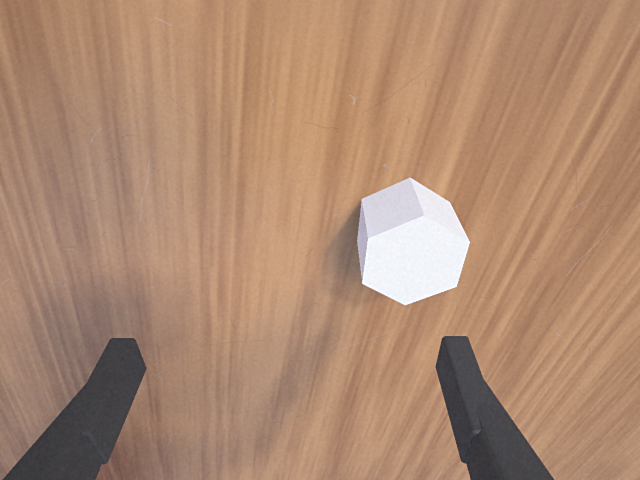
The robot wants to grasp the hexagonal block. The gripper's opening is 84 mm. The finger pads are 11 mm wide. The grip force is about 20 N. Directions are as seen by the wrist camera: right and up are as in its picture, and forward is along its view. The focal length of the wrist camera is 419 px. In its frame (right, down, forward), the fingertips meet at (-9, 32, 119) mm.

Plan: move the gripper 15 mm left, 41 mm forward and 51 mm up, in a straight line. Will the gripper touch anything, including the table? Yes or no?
Yes

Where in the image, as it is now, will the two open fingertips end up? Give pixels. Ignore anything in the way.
(148, 189) and (368, 187)

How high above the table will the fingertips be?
-3 mm

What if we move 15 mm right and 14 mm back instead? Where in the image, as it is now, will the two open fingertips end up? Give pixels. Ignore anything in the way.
(177, 368) and (514, 367)

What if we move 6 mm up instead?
(142, 332) and (438, 330)

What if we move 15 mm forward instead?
(161, 340) and (425, 339)

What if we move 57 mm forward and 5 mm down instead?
(199, 329) and (399, 328)

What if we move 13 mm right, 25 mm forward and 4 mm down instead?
(209, 344) and (454, 342)

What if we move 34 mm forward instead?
(181, 328) and (411, 326)
